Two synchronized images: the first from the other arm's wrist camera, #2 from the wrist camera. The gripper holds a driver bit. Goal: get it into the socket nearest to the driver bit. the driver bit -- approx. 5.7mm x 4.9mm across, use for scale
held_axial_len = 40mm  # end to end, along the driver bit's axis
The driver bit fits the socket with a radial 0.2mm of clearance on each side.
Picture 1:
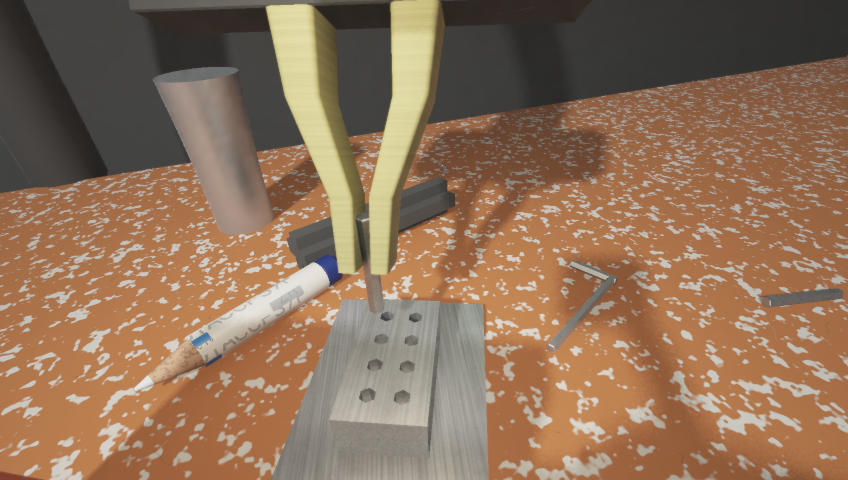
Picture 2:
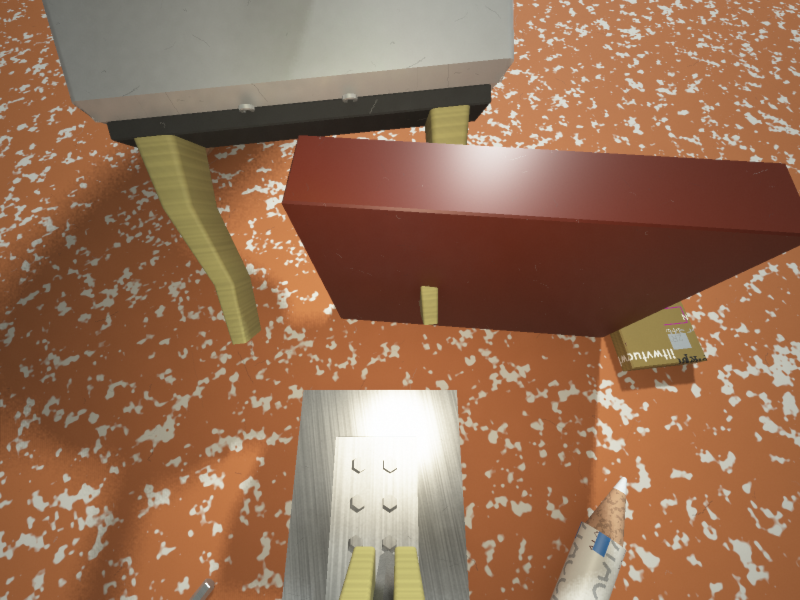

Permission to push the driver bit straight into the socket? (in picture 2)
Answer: Yes. It's lined up and straight, so guide it straight in.

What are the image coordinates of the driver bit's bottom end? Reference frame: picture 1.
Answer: (377,309)

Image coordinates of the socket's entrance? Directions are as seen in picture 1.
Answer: (381,339)

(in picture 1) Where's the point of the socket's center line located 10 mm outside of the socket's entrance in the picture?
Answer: (378,320)

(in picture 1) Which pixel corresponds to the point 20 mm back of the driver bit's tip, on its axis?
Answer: (371,266)

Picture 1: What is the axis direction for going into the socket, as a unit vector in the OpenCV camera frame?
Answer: [0.03, 0.82, 0.57]

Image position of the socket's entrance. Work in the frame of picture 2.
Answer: (389,544)

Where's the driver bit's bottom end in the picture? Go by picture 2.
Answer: (387,560)

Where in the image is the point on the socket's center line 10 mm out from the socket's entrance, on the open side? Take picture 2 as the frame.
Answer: (388,554)

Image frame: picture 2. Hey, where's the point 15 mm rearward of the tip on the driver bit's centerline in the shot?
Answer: (385,580)

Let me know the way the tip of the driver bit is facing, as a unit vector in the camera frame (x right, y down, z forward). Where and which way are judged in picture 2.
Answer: [0.00, 0.36, 0.93]

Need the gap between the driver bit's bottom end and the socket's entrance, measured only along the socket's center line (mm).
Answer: 16

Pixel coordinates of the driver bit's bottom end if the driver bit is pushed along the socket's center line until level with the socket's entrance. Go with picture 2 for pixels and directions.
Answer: (389,544)

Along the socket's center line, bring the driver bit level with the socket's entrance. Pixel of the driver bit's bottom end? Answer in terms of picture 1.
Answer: (381,339)
